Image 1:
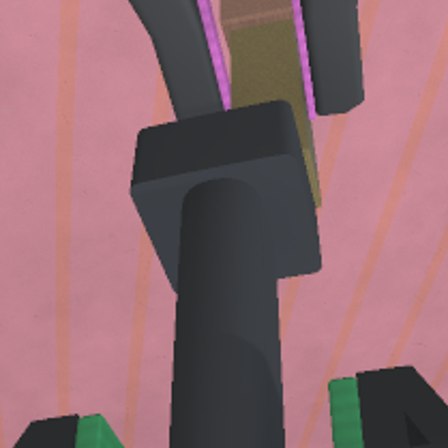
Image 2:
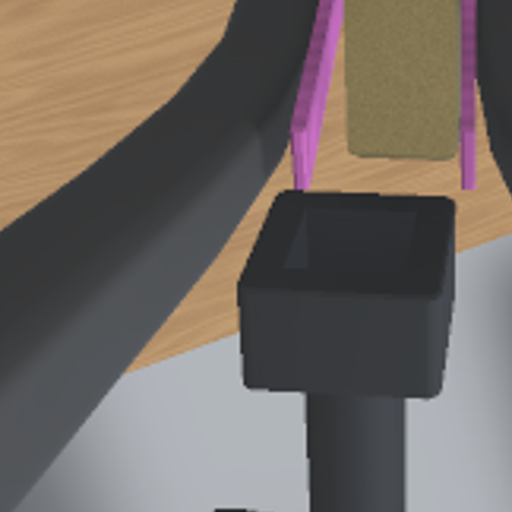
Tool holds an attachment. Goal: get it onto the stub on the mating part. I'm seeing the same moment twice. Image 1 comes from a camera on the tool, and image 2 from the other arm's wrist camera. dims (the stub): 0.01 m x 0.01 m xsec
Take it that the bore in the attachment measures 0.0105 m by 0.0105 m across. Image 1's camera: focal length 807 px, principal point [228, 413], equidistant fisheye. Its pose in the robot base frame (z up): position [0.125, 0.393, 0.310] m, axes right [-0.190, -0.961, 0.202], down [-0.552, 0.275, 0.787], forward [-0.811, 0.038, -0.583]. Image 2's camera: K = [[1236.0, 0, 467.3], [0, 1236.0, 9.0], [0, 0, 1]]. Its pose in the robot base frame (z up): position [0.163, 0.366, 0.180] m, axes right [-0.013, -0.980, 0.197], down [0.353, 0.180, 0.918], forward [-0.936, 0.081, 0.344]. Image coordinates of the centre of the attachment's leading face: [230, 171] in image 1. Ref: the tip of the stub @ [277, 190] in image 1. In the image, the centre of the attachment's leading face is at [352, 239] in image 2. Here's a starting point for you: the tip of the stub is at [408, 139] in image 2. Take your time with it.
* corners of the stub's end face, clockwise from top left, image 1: [240, 172], [302, 160], [313, 207], [254, 217]
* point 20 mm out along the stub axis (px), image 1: [285, 305]
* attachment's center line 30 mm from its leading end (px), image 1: [230, 378]
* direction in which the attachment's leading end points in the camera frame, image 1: [0.00, -0.83, 0.56]
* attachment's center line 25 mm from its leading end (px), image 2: [358, 462]
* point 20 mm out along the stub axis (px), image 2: [409, 318]
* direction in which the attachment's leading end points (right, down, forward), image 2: [0.01, -0.94, -0.35]
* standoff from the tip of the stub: 5.7 mm
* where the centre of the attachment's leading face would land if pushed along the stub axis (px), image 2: [351, 183]
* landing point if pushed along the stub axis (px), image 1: [230, 142]

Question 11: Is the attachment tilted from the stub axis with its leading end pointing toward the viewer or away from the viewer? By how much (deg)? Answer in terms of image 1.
0°

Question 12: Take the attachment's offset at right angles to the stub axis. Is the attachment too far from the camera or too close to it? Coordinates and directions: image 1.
Too close to the camera, by 7.9 mm.

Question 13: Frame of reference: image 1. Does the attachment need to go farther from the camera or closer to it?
Farther from the camera, by 7.9 mm.

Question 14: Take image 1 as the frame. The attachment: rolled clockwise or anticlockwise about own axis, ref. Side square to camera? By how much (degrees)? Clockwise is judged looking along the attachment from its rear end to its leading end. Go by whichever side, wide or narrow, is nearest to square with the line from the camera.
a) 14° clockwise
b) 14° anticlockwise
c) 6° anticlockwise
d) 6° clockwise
b

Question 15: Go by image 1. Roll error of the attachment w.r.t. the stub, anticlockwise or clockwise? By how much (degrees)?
0°

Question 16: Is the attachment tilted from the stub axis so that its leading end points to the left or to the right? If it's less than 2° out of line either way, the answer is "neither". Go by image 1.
neither
